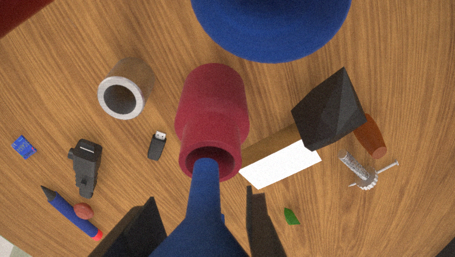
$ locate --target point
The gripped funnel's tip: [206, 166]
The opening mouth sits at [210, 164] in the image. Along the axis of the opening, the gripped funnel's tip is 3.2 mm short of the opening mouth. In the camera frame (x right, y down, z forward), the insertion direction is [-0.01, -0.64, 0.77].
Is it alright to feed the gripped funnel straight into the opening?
Yes. It's lined up and straight, so slide it straight in.
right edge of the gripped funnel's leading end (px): [218, 167]
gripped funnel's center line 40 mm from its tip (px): [201, 248]
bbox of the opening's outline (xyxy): [185, 146, 235, 179]
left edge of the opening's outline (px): [185, 162]
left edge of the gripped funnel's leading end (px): [193, 165]
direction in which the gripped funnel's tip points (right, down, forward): [-0.01, -0.64, 0.77]
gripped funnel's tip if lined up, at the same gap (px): [209, 169]
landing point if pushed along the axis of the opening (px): [206, 161]
